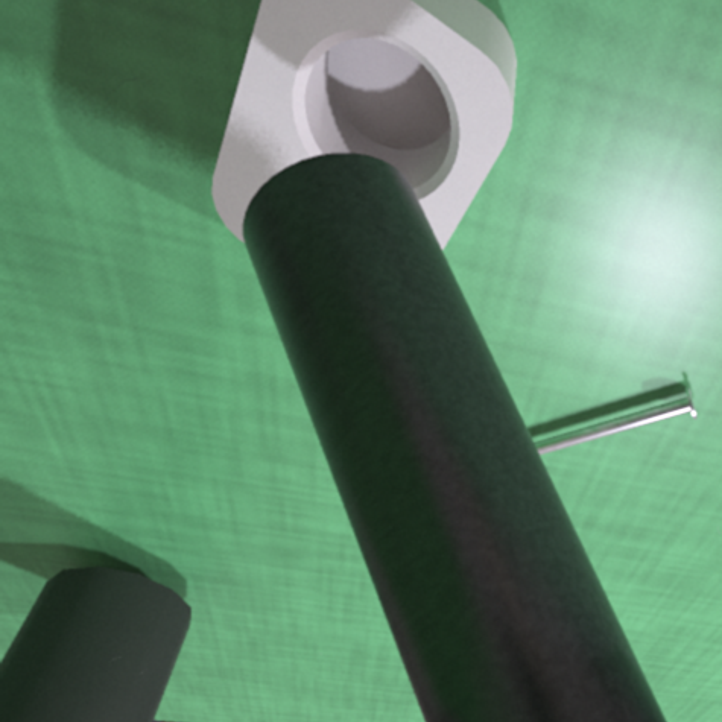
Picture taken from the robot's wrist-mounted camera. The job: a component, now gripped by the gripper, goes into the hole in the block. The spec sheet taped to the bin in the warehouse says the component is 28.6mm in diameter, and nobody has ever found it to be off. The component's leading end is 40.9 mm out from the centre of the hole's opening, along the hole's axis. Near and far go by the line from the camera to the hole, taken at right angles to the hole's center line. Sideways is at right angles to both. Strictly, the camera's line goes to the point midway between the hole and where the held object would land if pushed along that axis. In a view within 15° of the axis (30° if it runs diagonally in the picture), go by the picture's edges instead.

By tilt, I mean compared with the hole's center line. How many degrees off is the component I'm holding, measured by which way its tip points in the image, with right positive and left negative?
-33°

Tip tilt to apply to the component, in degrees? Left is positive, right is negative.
-33°

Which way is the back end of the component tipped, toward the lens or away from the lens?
Away from the lens

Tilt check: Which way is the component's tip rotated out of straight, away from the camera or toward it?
The tip is rotated 6° toward the camera.
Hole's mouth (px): (377, 125)
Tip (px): (334, 225)
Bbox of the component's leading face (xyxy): [243, 152, 417, 285]
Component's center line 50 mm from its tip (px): (448, 492)
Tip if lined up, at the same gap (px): (336, 227)
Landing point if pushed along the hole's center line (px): (376, 124)
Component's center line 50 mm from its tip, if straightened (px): (244, 445)
